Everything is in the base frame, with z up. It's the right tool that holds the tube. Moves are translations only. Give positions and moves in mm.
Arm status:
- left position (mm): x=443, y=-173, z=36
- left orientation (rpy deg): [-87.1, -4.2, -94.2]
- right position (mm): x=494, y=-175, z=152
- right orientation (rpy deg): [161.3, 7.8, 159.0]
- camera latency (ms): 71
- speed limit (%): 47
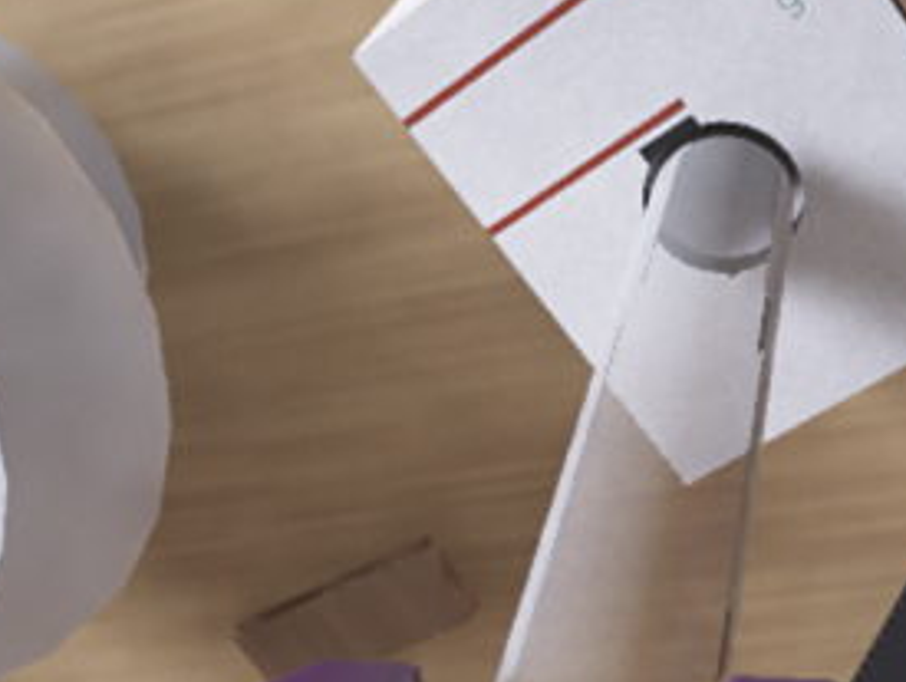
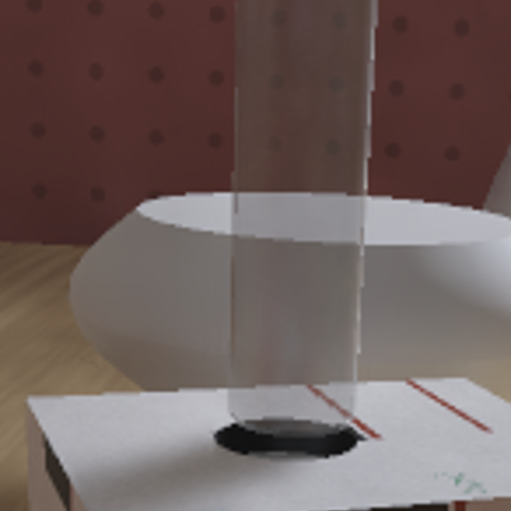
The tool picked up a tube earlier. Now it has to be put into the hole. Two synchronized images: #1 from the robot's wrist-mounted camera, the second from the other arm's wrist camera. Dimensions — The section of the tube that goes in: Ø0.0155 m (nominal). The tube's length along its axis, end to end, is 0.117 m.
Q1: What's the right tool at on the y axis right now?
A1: -175 mm
